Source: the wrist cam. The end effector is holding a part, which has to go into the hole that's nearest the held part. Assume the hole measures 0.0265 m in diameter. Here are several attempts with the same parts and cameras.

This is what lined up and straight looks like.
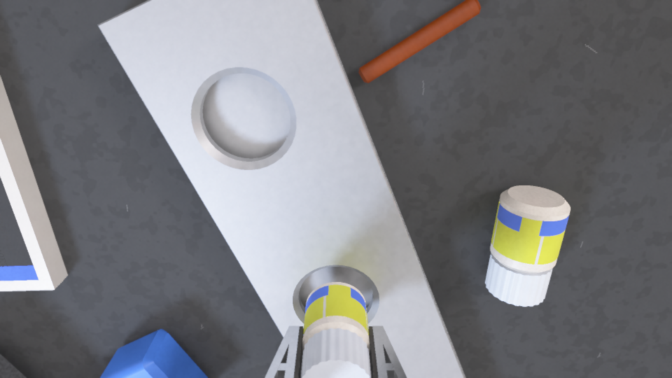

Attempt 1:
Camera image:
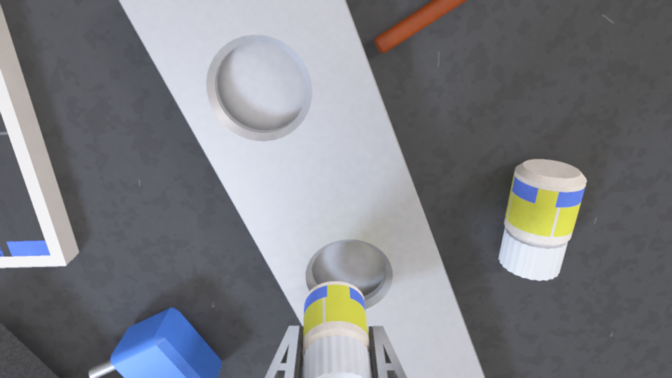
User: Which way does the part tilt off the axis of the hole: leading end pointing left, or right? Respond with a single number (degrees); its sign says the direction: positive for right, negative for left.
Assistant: -2
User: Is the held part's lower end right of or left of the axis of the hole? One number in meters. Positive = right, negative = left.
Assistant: -0.005
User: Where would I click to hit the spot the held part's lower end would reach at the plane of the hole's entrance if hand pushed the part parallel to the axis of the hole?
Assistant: (334, 292)

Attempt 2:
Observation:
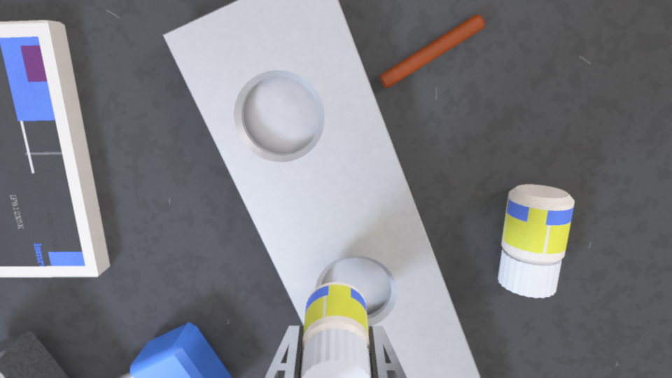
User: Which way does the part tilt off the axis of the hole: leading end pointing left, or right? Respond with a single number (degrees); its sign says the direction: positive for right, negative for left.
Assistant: -3
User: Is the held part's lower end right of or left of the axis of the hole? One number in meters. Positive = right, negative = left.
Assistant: -0.007
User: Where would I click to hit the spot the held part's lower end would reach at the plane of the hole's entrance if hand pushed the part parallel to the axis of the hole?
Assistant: (337, 288)
